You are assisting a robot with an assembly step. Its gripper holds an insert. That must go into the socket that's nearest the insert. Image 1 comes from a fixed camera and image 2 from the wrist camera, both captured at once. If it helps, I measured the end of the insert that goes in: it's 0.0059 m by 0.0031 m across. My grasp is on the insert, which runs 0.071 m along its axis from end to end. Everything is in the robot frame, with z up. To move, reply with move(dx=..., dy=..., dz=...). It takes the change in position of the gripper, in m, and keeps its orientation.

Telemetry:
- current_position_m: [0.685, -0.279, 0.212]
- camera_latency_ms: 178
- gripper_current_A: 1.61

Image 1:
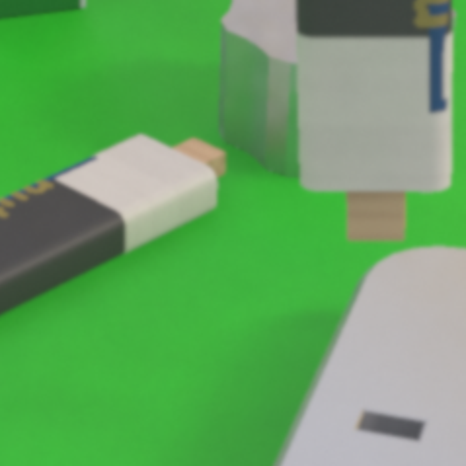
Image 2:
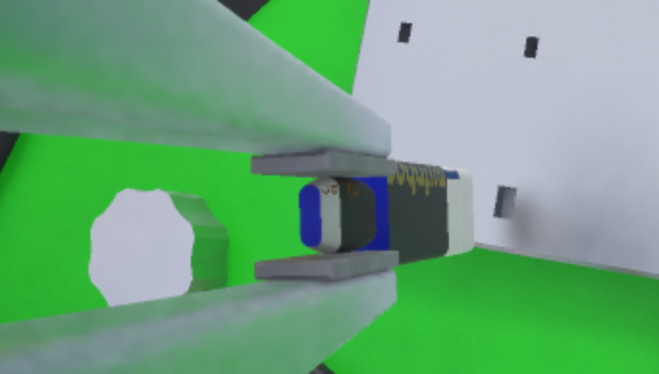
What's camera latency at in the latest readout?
178 ms
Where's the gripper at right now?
[0.685, -0.279, 0.212]
